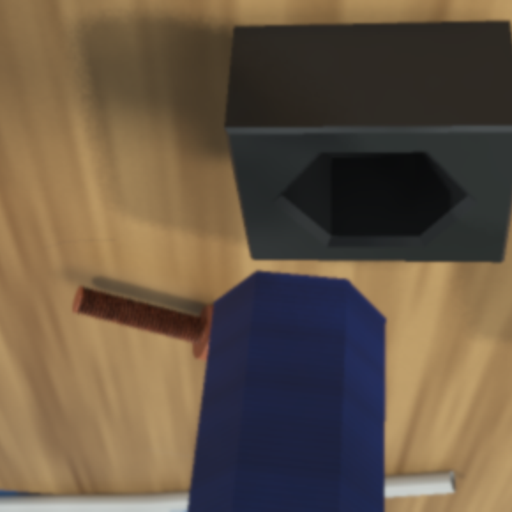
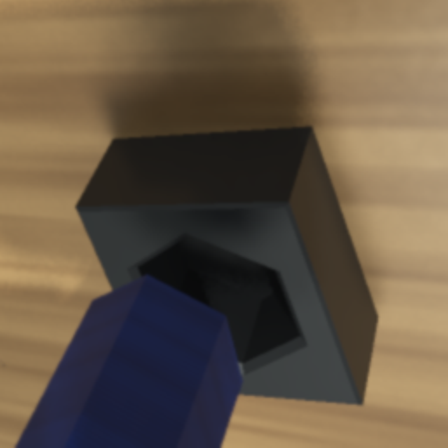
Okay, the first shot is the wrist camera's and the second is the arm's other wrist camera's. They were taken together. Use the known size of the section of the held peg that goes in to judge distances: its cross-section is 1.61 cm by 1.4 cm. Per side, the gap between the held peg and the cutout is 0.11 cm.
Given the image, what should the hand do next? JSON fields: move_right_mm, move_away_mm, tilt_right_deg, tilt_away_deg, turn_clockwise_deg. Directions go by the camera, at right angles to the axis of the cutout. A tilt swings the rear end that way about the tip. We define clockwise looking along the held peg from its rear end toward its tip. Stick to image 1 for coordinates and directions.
{"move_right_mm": 7.2, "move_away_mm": 0.2, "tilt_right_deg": 2, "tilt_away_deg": 0, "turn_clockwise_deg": -6}
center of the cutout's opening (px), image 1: (373, 202)
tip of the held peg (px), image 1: (299, 309)
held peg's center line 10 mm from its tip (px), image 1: (291, 418)
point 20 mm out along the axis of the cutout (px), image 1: (379, 402)
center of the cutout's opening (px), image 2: (214, 306)
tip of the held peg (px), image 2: (165, 339)
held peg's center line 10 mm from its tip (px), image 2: (131, 420)
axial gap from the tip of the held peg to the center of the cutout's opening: 12 mm
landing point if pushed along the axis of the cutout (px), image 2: (198, 255)
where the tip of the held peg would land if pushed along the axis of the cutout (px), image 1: (302, 199)

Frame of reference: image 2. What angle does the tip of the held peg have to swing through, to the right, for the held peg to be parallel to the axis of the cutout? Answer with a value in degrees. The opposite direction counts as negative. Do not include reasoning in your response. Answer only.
-1
